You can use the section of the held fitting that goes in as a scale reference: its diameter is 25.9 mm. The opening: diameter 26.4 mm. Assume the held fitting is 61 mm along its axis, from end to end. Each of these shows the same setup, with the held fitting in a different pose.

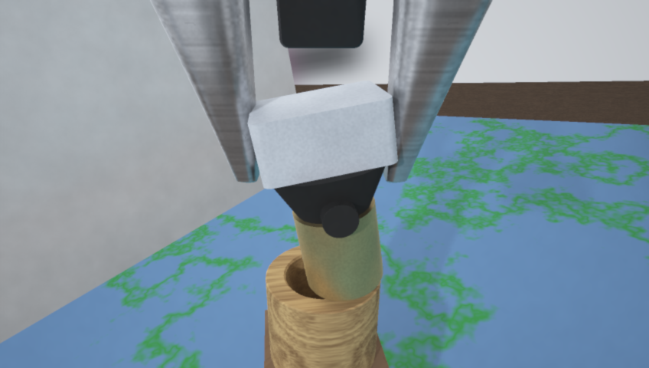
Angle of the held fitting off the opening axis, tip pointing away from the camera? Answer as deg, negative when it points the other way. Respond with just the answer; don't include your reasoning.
+2

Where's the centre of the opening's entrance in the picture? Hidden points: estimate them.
(323, 272)

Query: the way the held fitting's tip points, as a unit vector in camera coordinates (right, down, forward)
[0.16, 0.90, 0.41]

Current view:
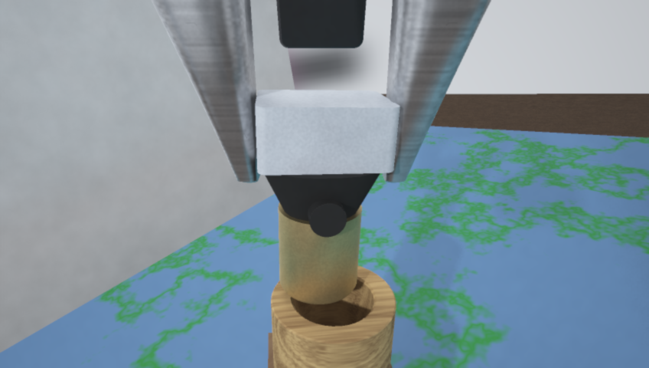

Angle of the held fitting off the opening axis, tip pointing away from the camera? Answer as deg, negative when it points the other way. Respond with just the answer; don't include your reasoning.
0

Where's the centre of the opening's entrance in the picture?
(333, 295)

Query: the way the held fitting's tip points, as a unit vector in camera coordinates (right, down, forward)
[-0.03, 0.93, 0.36]

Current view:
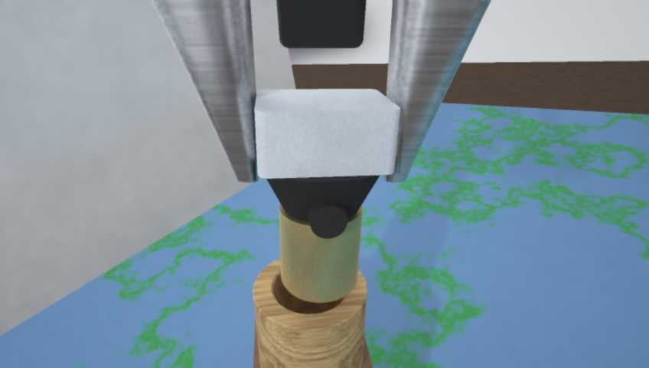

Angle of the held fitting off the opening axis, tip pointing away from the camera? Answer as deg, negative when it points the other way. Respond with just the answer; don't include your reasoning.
-2

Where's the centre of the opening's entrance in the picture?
(310, 284)

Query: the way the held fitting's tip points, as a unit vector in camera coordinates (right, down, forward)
[-0.02, 0.92, 0.40]

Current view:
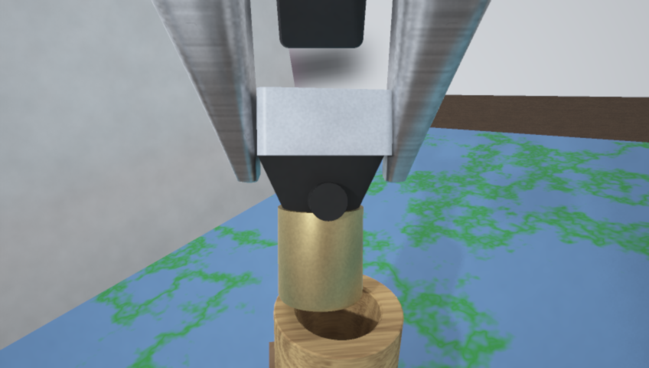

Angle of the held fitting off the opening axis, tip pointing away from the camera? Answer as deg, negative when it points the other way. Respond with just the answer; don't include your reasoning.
-17

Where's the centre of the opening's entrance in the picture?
(338, 306)

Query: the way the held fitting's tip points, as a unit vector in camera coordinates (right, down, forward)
[0.00, 1.00, 0.07]

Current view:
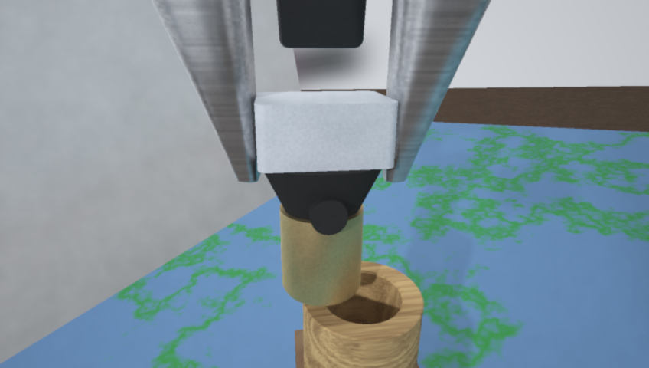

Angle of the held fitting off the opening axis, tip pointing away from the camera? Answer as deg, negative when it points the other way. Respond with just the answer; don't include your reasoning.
-3

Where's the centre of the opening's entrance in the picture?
(362, 294)

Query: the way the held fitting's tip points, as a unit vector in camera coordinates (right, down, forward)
[0.00, 0.95, 0.32]

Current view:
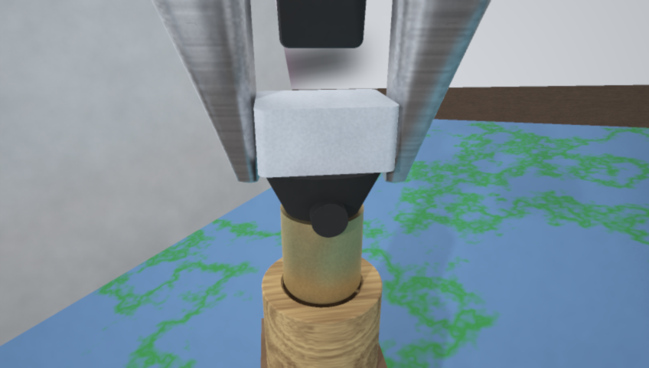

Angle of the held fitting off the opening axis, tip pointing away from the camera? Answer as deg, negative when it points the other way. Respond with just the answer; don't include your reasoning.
0

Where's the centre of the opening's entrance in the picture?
(322, 279)

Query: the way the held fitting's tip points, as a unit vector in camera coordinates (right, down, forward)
[0.00, 0.93, 0.37]

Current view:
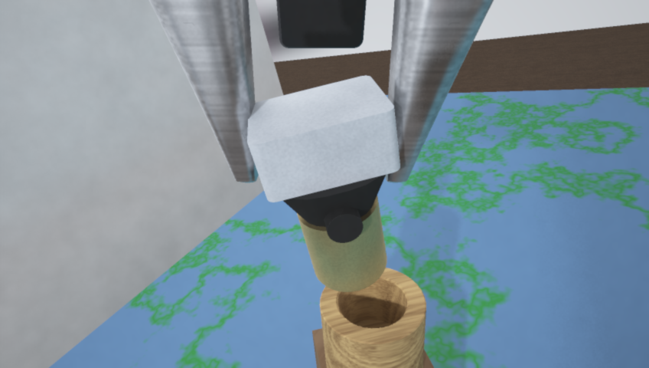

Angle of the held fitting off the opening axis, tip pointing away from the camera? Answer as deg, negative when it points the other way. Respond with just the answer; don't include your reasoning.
+8

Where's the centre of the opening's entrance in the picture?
(372, 299)

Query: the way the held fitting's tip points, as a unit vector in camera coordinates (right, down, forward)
[0.20, 0.81, 0.55]

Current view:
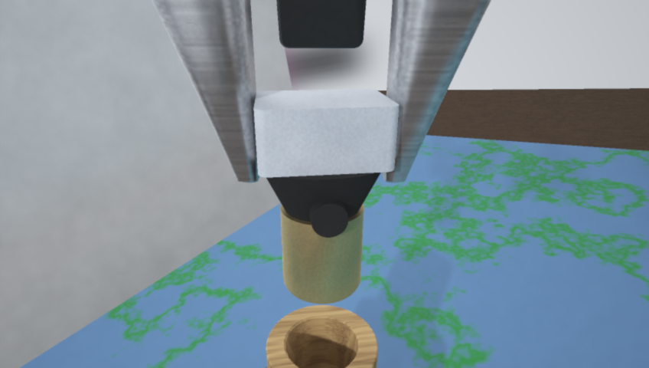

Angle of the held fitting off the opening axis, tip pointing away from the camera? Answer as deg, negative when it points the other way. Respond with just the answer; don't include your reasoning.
0

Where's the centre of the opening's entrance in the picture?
(322, 342)

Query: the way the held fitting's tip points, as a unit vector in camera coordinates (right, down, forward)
[0.00, 0.93, 0.37]
